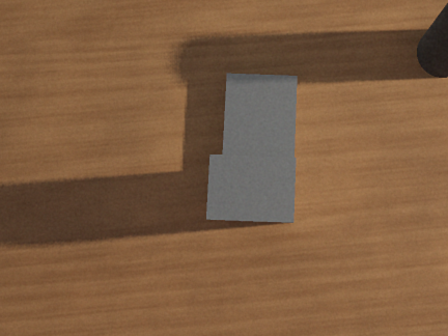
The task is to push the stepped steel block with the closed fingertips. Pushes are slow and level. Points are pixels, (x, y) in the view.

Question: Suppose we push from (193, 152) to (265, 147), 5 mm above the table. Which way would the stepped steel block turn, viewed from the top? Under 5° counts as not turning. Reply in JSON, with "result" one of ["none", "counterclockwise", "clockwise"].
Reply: {"result": "clockwise"}
